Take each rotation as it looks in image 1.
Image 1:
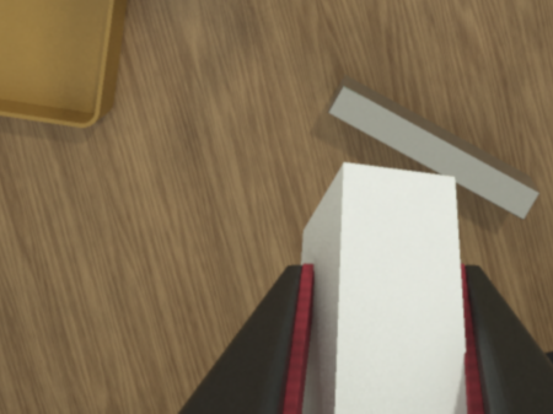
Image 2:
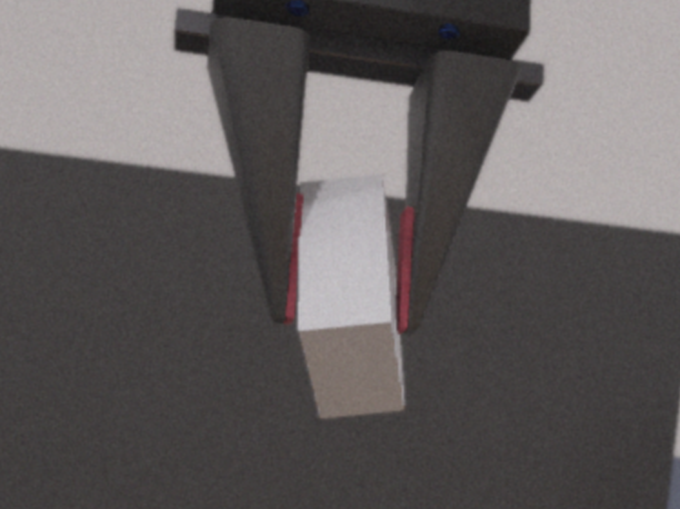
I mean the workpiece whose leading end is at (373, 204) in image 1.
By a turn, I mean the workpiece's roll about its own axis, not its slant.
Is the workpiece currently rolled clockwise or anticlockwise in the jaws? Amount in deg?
Clockwise, 17°
